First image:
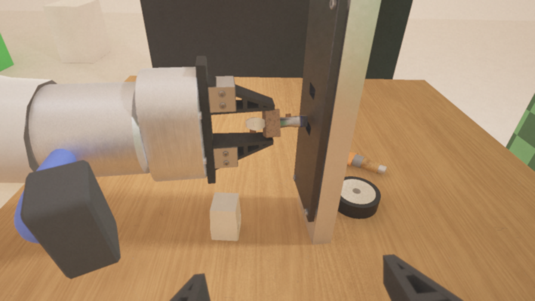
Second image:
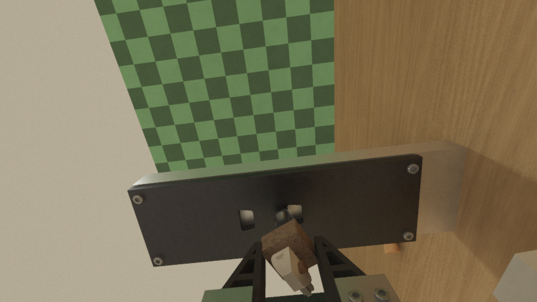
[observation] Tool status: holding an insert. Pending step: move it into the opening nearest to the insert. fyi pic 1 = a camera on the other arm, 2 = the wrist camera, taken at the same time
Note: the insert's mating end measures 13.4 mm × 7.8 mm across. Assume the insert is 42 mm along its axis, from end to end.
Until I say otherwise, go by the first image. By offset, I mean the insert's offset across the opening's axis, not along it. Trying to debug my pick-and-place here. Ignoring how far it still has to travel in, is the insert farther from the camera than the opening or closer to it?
Closer
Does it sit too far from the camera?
No.
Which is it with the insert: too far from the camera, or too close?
Too close to the camera, 3 mm.
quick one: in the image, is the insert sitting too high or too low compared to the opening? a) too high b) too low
a
